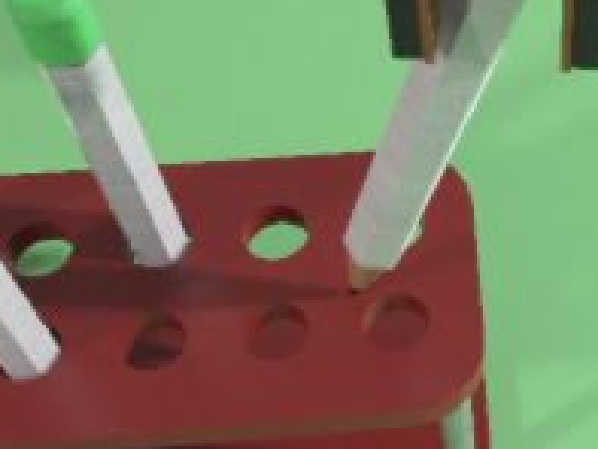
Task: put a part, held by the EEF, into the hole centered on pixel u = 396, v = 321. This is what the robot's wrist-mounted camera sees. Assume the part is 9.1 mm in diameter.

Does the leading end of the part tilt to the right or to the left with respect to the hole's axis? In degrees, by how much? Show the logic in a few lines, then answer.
Leading end at (353, 293)
50 mm back along its center line: (429, 116)
If it were straight, that would be at (300, 66)
The difference has a component of 116.2 px to the right
At about 8.61 px/mm, that's 116.2 / 8.61 = 13.5 mm
Its top leans asin(13.5 / 50) = 16° that way, so its leading end points to the left
Answer: Left, 16 degrees
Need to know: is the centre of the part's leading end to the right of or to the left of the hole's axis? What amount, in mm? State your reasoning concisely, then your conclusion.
Leading end at (353, 293), hole at (396, 321)
Gap along the axis ≈ 0.3 mm
Pushed straight in, it lands at (353, 294)
Its miss has a component of 36.6 px to the left
Scale that way ≈ 6.63 px/mm
Offset = 36.6 / 6.63 = 5.5 mm
Answer: Left, 5.5 mm
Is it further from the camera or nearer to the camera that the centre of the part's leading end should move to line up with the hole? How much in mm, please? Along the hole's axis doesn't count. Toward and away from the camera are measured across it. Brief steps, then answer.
Leading end at (353, 293), hole at (396, 321)
Gap along the axis ≈ 0.3 mm
Pushed straight in, it lands at (353, 294)
Its miss has a component of 34.8 px further from the camera
Scale that way ≈ 5.58 px/mm
Offset = 34.8 / 5.58 = 6.2 mm
Answer: Nearer, 6.2 mm
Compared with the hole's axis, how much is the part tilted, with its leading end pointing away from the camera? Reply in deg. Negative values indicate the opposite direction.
10
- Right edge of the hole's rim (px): (429, 315)
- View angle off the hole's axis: 31 degrees
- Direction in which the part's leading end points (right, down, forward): [-0.34, 0.35, 0.87]
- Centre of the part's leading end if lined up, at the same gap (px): (396, 320)
